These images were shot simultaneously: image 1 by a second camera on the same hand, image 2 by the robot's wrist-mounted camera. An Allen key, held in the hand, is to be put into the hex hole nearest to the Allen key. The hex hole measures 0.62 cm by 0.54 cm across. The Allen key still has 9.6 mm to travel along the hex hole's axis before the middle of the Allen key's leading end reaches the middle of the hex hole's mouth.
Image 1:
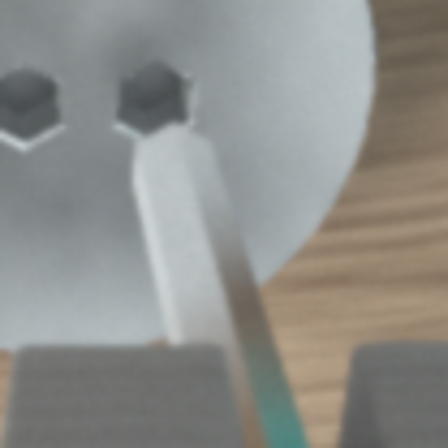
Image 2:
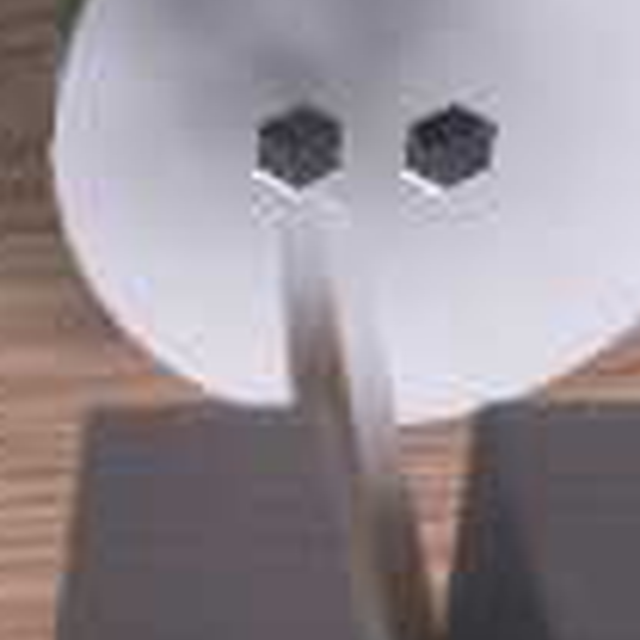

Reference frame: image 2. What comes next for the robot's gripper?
It's lined up and straight, so push it straight in.
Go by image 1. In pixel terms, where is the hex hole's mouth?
(155, 103)
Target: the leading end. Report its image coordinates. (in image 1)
(171, 160)
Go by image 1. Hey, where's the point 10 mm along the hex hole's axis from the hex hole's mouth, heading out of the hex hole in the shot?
(172, 164)
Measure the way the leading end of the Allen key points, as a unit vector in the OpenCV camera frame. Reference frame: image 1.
[-0.03, -0.56, 0.83]
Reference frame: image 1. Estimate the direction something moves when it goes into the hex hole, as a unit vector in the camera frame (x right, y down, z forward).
[-0.03, -0.56, 0.83]
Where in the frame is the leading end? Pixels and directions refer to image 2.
(312, 229)
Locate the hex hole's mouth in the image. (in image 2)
(300, 149)
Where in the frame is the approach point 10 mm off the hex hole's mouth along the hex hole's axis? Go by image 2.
(312, 232)
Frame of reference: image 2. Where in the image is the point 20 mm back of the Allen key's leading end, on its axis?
(344, 435)
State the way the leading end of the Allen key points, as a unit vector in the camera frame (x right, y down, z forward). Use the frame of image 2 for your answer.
[0.03, -0.63, 0.78]
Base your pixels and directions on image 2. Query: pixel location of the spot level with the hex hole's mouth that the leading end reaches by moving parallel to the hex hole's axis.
(300, 150)
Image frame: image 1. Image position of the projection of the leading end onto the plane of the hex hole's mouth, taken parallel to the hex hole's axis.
(154, 102)
